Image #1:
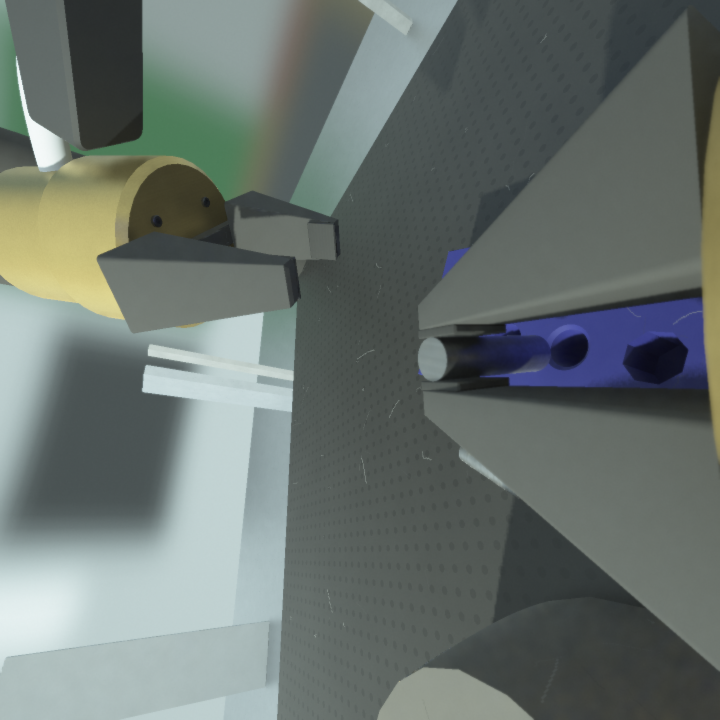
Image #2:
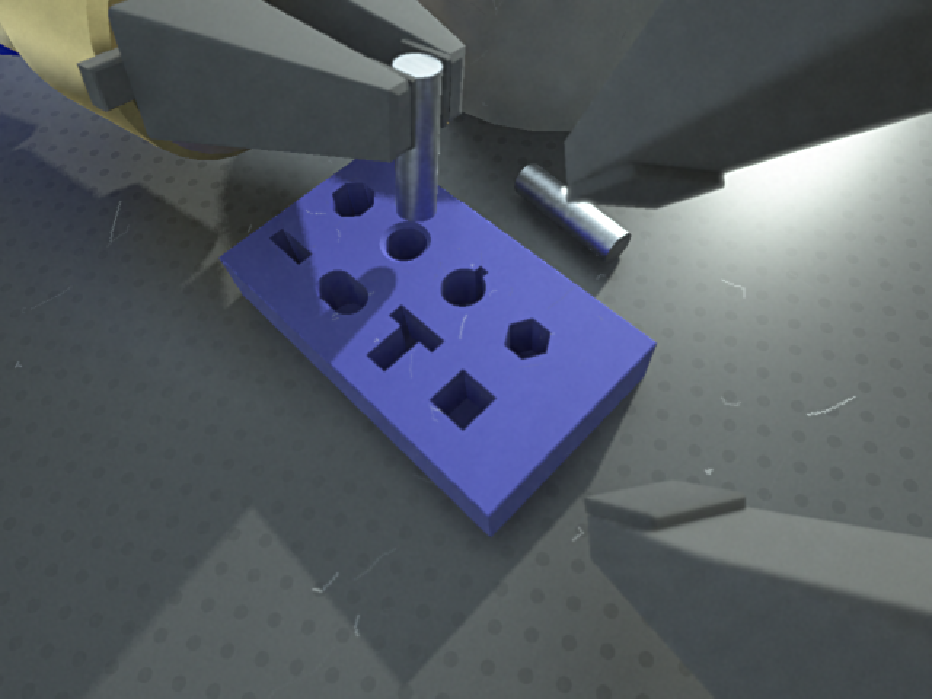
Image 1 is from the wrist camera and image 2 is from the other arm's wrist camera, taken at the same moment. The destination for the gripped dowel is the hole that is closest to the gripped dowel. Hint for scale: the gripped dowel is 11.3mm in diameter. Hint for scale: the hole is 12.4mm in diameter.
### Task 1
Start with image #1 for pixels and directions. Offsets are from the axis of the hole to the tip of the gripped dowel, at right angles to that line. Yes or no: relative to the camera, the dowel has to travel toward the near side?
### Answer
Yes
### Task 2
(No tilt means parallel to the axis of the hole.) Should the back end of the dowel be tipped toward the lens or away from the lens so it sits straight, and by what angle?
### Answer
Away from the lens, 5°
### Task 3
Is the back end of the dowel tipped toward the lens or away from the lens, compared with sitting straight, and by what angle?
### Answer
Toward the lens, 5°
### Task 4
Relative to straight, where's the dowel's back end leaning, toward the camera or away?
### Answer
It's leaning toward the camera.
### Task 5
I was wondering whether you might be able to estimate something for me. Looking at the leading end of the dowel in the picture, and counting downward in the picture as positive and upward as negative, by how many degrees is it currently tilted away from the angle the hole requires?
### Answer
-13°
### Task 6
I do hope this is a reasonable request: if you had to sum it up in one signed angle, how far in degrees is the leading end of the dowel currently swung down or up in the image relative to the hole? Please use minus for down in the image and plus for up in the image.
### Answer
+13°
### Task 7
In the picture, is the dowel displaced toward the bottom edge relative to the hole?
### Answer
Yes
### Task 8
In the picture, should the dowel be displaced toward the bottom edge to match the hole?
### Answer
No
